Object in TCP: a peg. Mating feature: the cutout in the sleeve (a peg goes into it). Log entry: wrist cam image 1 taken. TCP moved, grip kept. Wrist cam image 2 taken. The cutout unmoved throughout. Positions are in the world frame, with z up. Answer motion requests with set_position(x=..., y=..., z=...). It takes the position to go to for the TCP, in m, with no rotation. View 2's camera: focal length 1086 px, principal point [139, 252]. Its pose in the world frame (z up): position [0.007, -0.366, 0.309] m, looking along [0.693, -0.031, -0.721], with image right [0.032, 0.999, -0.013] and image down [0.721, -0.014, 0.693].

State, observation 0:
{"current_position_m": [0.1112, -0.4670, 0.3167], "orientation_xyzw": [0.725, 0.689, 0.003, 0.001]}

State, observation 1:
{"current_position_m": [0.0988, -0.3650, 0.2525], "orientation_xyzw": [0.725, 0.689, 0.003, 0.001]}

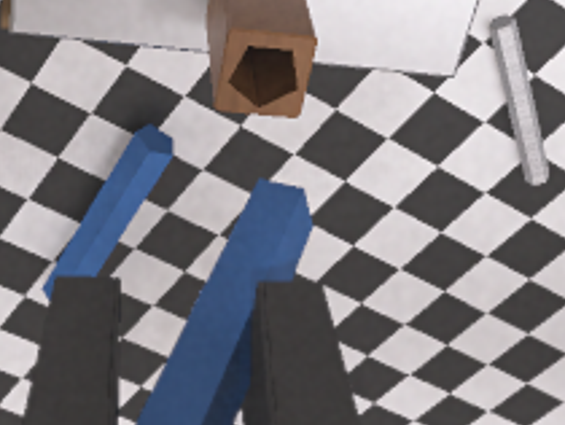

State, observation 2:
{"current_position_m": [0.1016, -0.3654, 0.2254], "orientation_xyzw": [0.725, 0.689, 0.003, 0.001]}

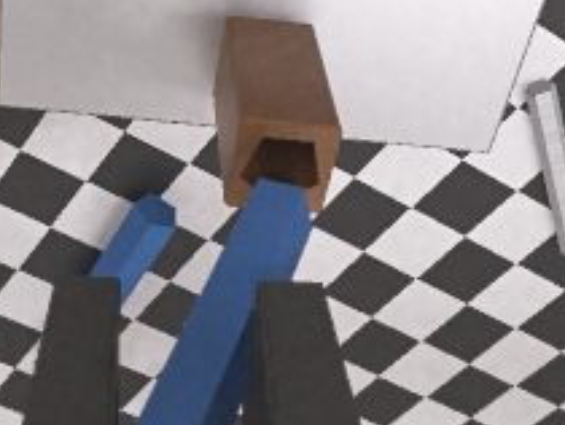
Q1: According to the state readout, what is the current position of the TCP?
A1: [0.1016, -0.3654, 0.2254]

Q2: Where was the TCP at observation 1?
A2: [0.0988, -0.3650, 0.2525]

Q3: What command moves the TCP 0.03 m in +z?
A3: set_position(x=0.1016, y=-0.3654, z=0.2554)
